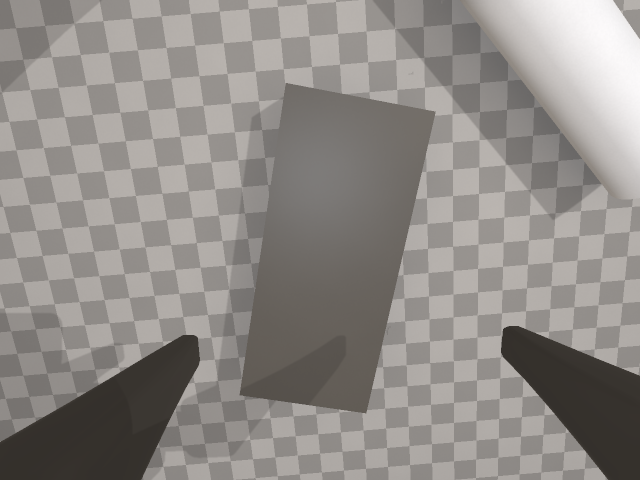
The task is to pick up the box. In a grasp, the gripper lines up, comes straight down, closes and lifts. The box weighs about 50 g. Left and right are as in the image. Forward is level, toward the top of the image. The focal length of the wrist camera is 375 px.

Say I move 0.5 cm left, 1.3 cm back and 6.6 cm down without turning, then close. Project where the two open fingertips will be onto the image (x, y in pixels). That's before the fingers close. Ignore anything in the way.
[231, 305] and [419, 300]

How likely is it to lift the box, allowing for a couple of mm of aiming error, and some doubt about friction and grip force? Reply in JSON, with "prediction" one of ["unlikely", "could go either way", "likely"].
{"prediction": "likely"}
